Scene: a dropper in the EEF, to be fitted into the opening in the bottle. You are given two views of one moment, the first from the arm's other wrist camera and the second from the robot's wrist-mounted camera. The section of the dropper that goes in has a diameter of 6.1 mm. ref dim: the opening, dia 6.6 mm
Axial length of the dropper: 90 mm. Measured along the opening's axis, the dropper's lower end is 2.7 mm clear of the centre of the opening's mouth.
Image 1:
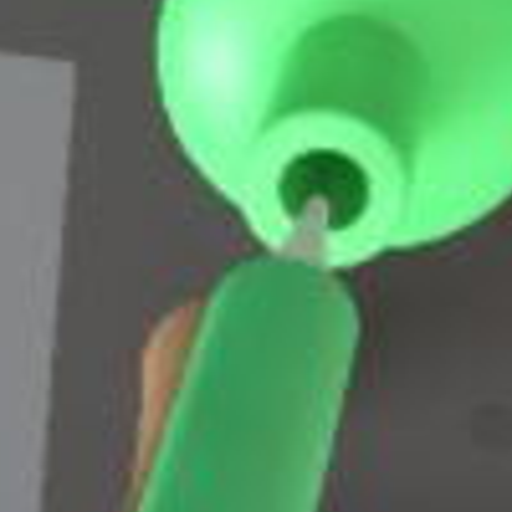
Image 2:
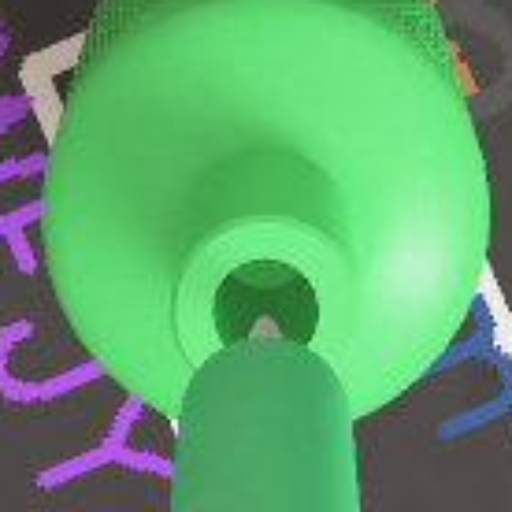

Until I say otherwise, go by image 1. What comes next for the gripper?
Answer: It's lined up and straight, so guide it straight in.
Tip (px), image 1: (317, 204)
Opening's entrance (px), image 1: (323, 190)
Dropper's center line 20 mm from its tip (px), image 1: (281, 329)
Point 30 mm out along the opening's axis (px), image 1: (268, 382)
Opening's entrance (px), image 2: (265, 312)
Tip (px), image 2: (265, 326)
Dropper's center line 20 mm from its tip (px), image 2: (265, 427)
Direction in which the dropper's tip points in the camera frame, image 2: [0.00, 0.00, 1.00]
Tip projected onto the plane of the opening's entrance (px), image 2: (265, 314)
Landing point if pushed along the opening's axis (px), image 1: (322, 189)
